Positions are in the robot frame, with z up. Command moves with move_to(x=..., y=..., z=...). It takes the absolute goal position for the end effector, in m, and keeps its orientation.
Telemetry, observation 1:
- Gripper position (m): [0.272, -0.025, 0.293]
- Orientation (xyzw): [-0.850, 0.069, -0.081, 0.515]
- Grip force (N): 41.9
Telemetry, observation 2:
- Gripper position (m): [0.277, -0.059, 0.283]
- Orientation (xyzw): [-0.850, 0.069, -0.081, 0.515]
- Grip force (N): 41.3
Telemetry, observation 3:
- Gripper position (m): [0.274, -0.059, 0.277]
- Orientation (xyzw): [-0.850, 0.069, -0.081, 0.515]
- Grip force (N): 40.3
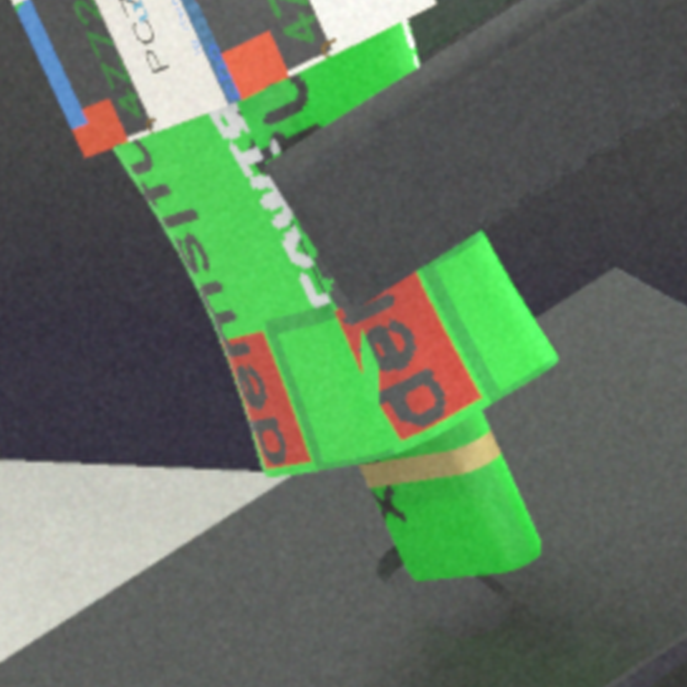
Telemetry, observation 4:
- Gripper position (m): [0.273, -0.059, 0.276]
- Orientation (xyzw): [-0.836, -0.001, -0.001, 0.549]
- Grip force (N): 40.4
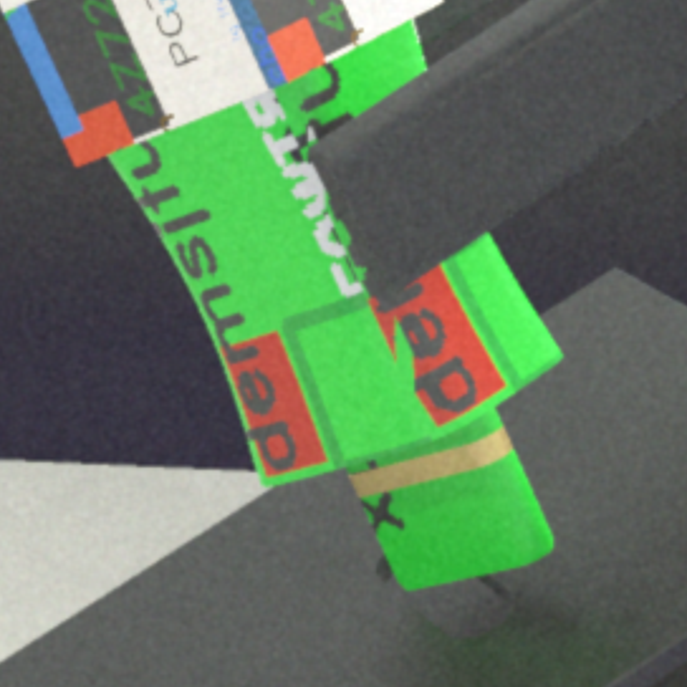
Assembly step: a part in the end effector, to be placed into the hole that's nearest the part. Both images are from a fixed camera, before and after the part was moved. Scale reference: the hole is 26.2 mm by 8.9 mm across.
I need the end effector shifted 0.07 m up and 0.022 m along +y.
move_to(x=0.273, y=-0.037, z=0.346)
